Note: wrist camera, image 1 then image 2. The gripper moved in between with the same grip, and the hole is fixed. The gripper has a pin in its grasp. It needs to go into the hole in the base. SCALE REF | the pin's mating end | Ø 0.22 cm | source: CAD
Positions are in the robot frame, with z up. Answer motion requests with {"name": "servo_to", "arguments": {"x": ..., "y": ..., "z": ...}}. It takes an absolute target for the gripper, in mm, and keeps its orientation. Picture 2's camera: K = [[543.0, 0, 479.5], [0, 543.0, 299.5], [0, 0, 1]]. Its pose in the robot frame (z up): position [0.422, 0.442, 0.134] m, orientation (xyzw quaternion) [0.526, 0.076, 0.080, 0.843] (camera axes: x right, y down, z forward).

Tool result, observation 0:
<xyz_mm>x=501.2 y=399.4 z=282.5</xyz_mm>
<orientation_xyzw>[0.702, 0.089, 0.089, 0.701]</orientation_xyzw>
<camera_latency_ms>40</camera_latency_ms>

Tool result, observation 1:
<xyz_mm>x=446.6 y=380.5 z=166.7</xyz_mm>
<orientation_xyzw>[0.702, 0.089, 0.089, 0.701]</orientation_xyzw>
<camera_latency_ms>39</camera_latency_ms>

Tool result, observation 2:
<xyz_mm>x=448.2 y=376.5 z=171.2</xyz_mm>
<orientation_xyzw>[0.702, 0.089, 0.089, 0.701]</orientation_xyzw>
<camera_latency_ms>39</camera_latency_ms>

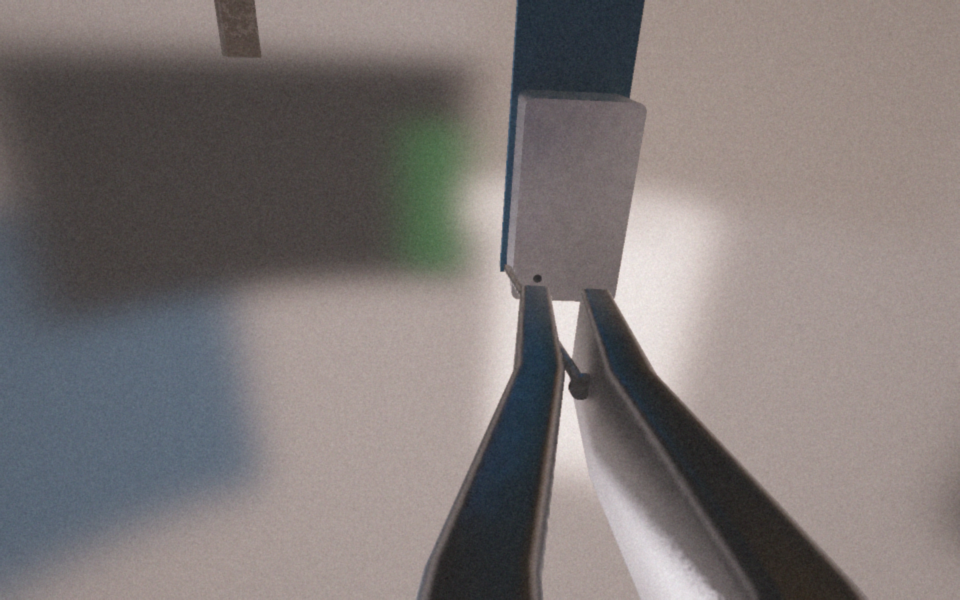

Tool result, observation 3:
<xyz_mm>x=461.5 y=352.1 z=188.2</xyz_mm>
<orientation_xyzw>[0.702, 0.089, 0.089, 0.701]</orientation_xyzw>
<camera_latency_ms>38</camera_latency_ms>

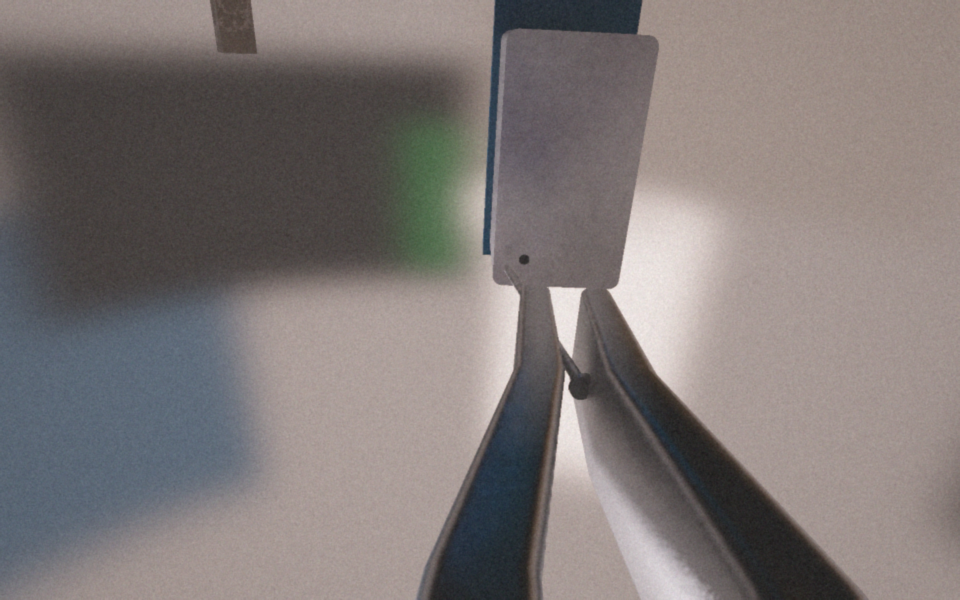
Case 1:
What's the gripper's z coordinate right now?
188.2 mm
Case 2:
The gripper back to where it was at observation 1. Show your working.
Now at x=461.5 y=352.1 z=188.2
Move by x=-14.9 y=28.4 z=-21.5
x: 461.5 - 14.9 = 446.6
y: 352.1 + 28.4 = 380.5
z: 188.2 - 21.5 = 166.7
Answer: {"name": "servo_to", "arguments": {"x": 446.6, "y": 380.5, "z": 166.7}}
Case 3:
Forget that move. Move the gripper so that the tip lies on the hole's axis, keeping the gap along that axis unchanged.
{"name": "servo_to", "arguments": {"x": 466.7, "y": 353.2, "z": 187.7}}
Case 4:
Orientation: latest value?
[0.702, 0.089, 0.089, 0.701]
